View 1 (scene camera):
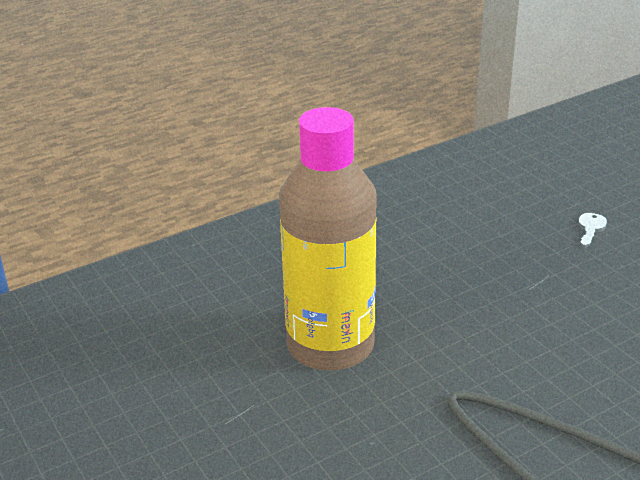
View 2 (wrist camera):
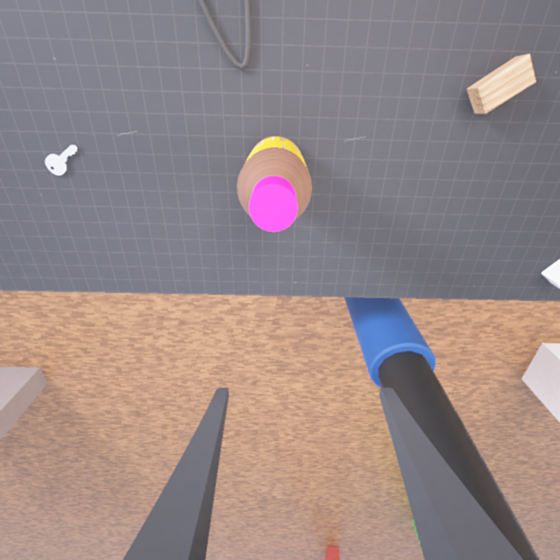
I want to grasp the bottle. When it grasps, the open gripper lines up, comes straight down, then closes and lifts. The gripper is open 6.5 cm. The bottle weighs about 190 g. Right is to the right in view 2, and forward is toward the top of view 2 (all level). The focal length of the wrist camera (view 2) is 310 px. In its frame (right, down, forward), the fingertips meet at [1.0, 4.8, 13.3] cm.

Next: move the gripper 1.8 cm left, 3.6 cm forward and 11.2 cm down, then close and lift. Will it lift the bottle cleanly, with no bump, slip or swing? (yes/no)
no

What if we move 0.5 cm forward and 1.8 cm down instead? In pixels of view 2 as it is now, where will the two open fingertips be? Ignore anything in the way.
[233, 352] and [370, 352]

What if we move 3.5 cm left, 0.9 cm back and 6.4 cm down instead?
[188, 318] and [292, 318]

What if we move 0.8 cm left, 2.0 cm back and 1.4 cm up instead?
[208, 450] and [362, 450]

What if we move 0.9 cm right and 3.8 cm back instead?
[252, 444] and [385, 444]
